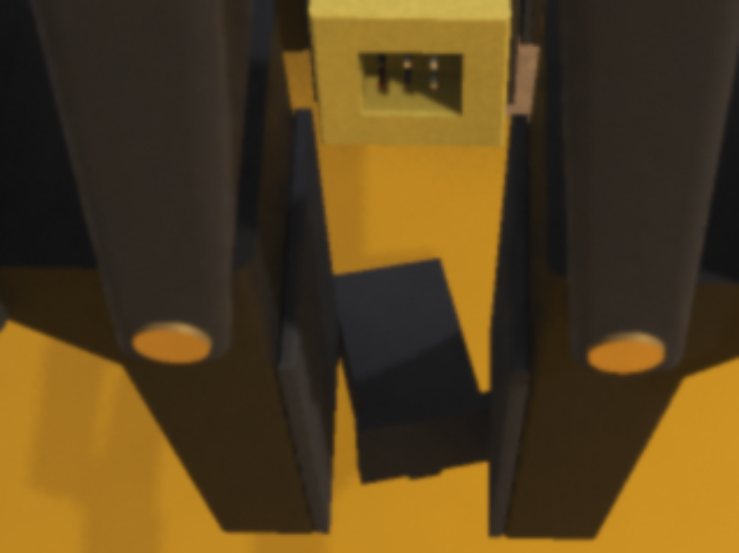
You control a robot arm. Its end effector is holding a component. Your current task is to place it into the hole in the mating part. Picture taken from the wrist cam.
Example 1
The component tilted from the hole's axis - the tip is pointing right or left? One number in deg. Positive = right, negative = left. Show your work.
Tip at (385, 292)
10 mm back along its center line: (406, 371)
If it were straight, that would be at (381, 372)
The difference has a component of 25.1 px right
At about 10.46 px/mm, that's 25.1 / 10.46 = 2.4 mm
Its tail end leans asin(2.4 / 10) = 14° that way, so its tip points left
Answer: -14
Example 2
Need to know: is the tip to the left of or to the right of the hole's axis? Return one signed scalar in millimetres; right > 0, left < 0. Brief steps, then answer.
Tip at (385, 292), hole at (411, 84)
Gap along the axis ≈ 30.9 mm
Pushed straight in, it lands at (395, 82)
Its miss has a component of 15.8 px left
Scale that way ≈ 8.91 px/mm
Offset = 15.8 / 8.91 = 1.8 mm
Answer: -1.8
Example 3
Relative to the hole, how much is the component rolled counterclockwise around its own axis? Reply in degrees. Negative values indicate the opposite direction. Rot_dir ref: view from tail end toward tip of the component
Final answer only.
-1
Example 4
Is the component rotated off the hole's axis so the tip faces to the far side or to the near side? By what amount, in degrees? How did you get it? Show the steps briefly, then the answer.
If it were straight, the component would be seen about 50° from end-on
It's seen about 51° from end-on
Its tail end leans 51 - 50 = 1° to the far side, so its tip points to the near side
Answer: 1° to the near side
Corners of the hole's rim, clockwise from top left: (357, 51), (463, 53), (462, 116), (361, 114)
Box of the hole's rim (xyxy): [357, 51, 463, 116]
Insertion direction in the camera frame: [0.01, -0.82, 0.57]
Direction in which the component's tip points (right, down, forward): [-0.23, -0.81, 0.54]
